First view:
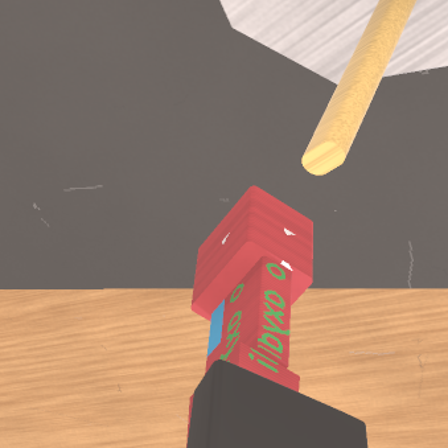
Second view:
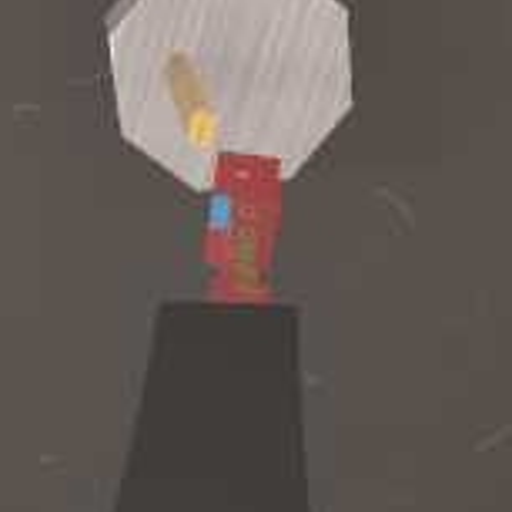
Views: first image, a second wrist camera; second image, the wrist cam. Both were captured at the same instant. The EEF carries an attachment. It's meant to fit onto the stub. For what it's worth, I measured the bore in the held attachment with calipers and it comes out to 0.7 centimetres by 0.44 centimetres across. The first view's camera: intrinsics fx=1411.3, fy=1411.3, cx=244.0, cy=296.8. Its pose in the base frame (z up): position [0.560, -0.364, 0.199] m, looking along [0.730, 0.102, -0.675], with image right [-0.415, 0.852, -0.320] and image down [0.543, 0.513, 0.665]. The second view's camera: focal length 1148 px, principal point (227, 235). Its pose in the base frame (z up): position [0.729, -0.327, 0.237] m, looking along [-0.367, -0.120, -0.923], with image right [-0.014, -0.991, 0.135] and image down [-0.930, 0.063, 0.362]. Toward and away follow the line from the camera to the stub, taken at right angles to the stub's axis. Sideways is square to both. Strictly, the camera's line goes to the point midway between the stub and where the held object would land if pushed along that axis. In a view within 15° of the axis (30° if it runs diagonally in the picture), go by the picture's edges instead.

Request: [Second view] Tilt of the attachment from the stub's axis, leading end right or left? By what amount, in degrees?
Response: Right, 15°
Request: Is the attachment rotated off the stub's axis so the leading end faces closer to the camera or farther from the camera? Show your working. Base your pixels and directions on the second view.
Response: Leading end at (244, 187)
20 mm back along its center line: (238, 273)
If it were straight, that would be at (267, 238)
The difference has a component of 24.0 px farther from the camera
At about 7.18 px/mm, that's 24.0 / 7.18 = 3.3 mm
Its tail end leans asin(3.3 / 20) = 9° that way, so its leading end points closer to the camera
Answer: Closer
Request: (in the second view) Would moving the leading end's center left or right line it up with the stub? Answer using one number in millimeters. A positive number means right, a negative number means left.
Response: -2.5
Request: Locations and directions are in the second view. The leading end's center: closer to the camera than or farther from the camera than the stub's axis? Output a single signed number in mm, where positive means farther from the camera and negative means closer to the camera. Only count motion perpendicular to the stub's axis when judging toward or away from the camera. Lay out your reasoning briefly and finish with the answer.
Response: The second view: leading end at (244, 187), stub at (200, 128)
The first view: leading end at (255, 235), stub at (323, 158)
Let g be the gap along the axis, d the offset away from the second view's camera, and s the offset to the right in the second view
s ≈ 2.5 mm
In the second view it looks 10.0 mm out along the axis: 0.3 g + 0.95 d - 0.02 s = 10.0
In the first view it looks 11.4 mm out along the axis: 0.66 g - 0.73 d + 0.17 s = 11.4
Solving: g = 21.0 mm, d = 3.9 mm
Answer: 3.9
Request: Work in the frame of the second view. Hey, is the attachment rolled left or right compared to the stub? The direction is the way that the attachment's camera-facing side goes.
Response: Left
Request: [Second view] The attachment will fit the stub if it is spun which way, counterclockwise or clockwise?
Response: clockwise
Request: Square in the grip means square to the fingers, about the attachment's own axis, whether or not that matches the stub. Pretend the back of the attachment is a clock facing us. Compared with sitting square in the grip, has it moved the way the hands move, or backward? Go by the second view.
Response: It has moved the way the hands move, 7°.
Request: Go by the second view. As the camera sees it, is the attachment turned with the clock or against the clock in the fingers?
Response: with
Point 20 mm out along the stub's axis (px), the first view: (275, 259)
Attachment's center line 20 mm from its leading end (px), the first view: (247, 341)
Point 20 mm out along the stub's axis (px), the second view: (216, 167)
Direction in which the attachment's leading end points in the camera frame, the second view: [0.05, -0.59, 0.81]
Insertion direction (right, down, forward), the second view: [-0.13, -0.36, 0.92]
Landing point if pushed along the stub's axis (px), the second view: (224, 144)
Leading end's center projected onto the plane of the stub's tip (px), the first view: (307, 129)
